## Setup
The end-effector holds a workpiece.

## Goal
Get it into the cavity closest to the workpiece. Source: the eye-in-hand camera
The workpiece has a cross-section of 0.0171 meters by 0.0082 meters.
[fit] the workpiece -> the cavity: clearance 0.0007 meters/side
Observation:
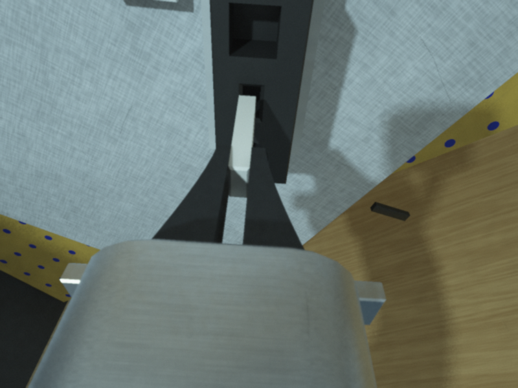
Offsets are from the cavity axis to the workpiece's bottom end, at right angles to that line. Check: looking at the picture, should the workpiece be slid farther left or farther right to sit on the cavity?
Farther right
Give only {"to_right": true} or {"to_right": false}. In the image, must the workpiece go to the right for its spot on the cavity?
{"to_right": true}
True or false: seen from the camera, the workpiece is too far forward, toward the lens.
True
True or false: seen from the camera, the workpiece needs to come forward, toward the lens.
False
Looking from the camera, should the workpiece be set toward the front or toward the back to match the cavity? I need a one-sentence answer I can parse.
It should be set toward the back.
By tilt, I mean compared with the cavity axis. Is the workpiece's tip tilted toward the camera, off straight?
Yes.
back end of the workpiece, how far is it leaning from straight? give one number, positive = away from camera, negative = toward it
+3°
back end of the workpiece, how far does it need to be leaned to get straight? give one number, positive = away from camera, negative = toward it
-3°
